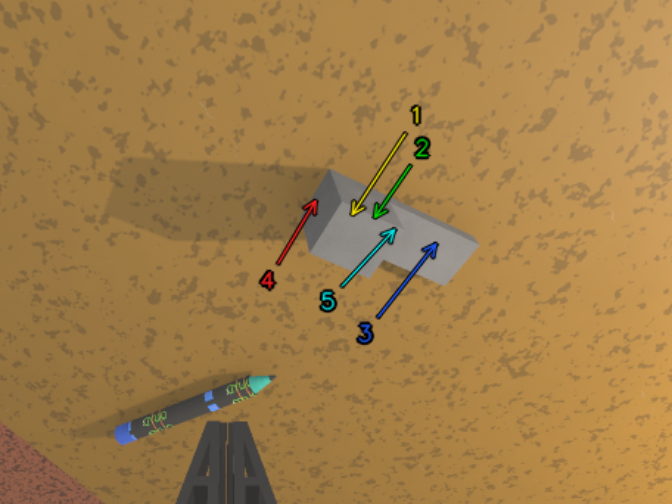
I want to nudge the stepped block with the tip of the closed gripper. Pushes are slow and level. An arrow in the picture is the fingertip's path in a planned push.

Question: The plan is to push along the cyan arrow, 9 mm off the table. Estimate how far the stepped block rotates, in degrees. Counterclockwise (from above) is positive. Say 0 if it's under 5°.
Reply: 30
